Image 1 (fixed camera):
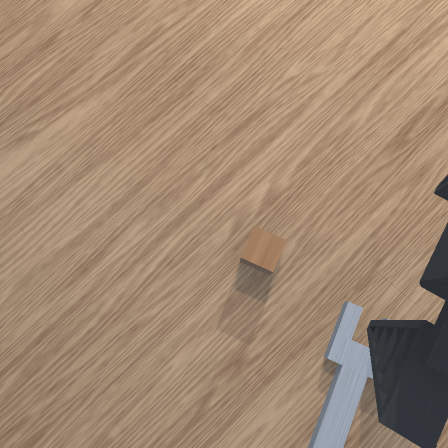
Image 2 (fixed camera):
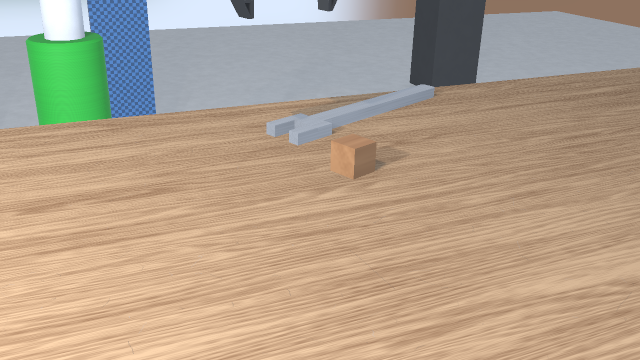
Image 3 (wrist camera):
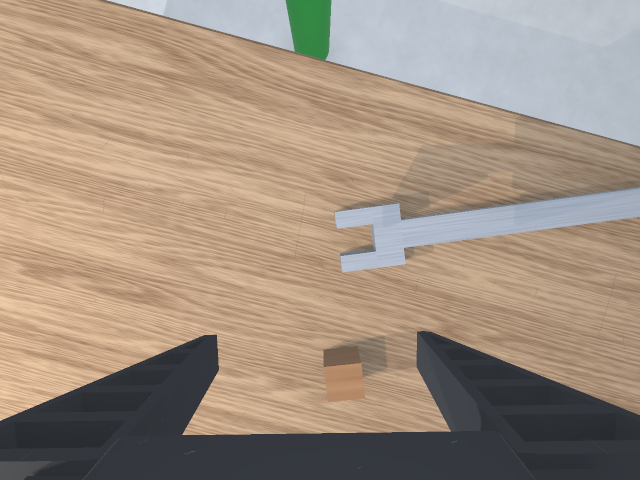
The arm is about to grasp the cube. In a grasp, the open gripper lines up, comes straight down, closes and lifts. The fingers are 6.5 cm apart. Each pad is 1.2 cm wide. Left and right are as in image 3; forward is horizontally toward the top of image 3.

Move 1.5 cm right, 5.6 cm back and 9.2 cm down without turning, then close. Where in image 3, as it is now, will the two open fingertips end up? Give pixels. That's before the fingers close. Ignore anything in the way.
(292, 369) and (394, 367)

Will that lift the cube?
Yes.

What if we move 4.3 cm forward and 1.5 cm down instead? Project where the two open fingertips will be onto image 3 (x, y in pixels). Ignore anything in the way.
(226, 218) and (408, 215)
